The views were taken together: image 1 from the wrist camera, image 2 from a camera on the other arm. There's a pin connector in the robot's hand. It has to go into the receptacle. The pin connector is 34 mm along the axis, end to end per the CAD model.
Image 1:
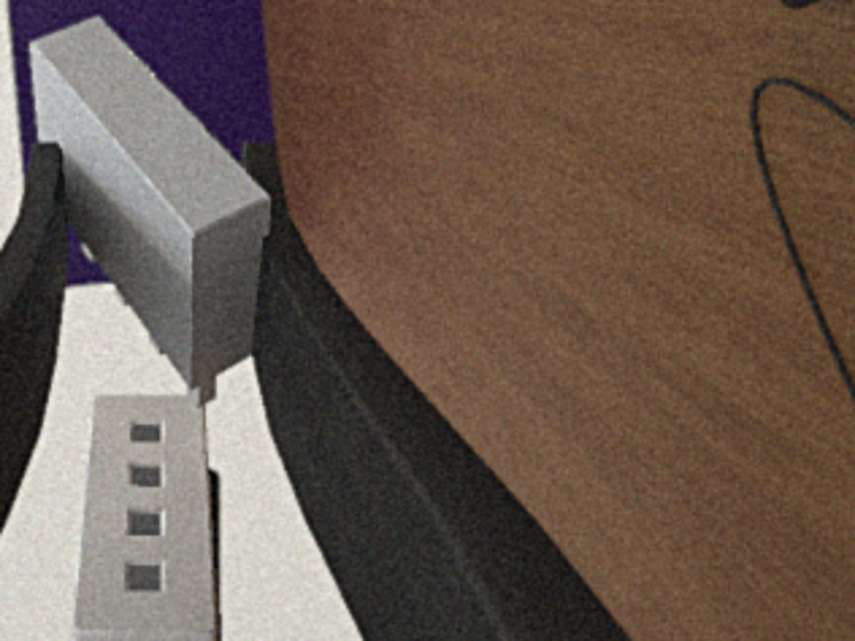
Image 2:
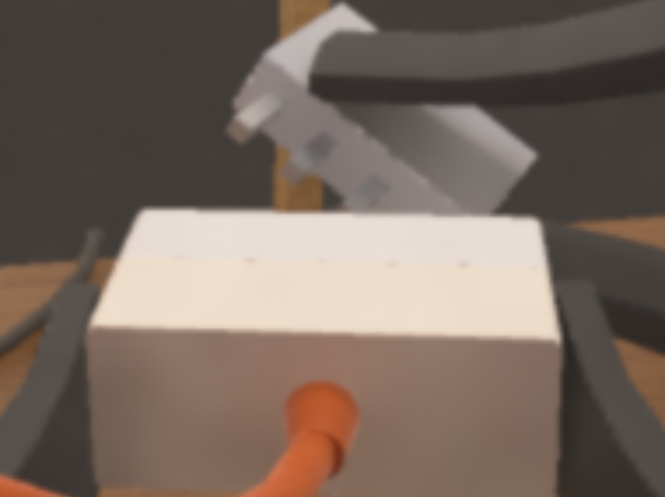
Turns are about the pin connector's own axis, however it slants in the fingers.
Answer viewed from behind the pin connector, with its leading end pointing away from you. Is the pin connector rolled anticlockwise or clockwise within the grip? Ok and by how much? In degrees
Anticlockwise, 32°
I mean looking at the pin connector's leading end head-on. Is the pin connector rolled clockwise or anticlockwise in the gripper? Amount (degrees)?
Clockwise, 32°
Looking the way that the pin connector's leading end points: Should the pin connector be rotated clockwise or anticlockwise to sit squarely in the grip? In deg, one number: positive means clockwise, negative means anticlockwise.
+32
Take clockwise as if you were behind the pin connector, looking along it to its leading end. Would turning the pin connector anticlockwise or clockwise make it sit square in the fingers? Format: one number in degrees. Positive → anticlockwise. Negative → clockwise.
-32
